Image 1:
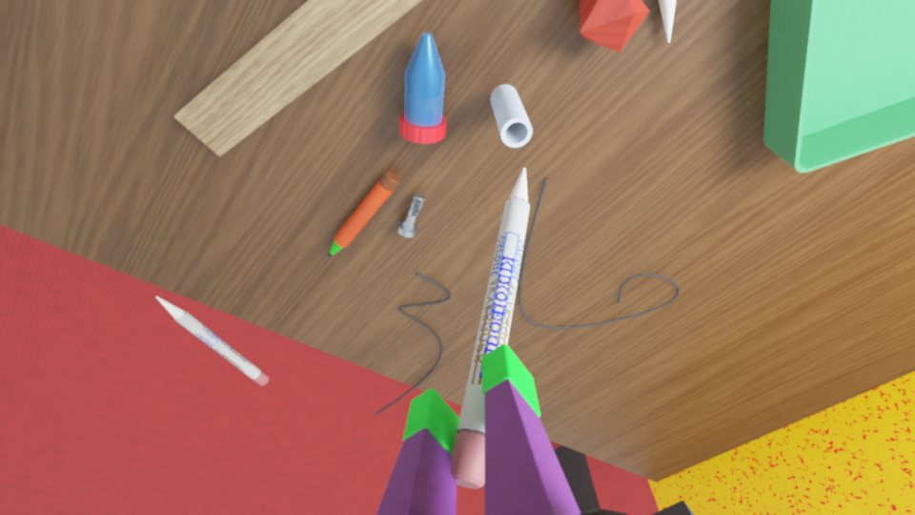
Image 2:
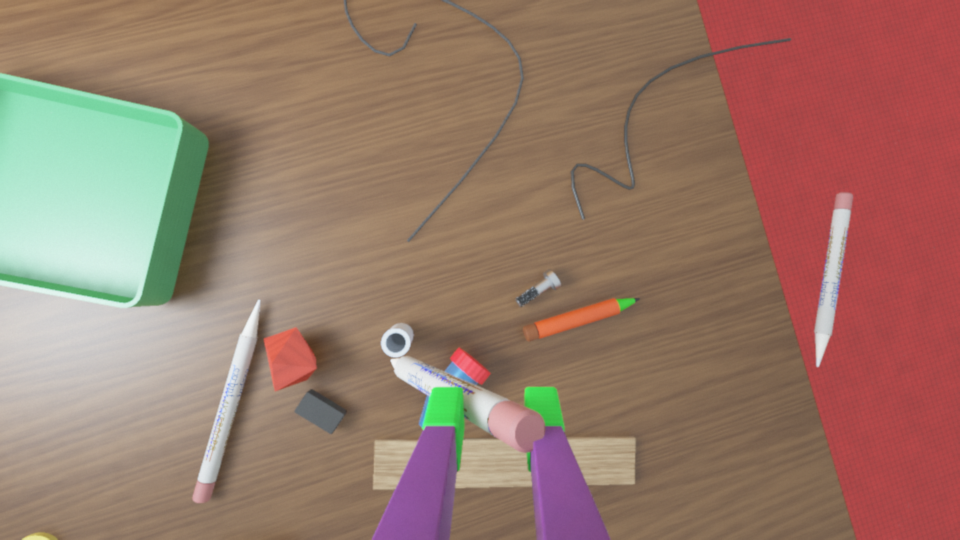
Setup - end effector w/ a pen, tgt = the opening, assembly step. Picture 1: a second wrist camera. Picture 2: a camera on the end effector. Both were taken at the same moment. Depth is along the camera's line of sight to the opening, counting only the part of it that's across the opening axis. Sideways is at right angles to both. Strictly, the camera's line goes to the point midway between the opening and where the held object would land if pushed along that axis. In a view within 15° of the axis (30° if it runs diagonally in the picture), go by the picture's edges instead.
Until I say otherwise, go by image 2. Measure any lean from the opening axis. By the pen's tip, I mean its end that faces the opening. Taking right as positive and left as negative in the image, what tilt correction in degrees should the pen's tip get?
19°
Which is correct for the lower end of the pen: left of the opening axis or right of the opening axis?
right
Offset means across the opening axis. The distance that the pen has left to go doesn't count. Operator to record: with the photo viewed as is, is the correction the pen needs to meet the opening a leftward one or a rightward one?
Leftward
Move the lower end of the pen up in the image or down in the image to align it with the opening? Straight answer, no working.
up
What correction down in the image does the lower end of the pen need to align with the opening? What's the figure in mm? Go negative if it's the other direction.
-4.2
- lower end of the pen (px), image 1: (524, 168)
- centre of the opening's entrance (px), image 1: (516, 132)
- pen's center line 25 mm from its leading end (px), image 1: (517, 207)
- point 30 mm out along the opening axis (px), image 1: (526, 160)
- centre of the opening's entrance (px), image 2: (395, 342)
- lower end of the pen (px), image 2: (392, 360)
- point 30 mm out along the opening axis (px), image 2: (391, 349)
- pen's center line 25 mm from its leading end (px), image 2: (405, 367)
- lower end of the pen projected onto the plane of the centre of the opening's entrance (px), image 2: (398, 349)
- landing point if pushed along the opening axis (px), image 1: (510, 128)
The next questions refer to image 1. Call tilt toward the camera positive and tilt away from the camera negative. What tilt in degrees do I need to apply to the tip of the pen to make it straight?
-4°
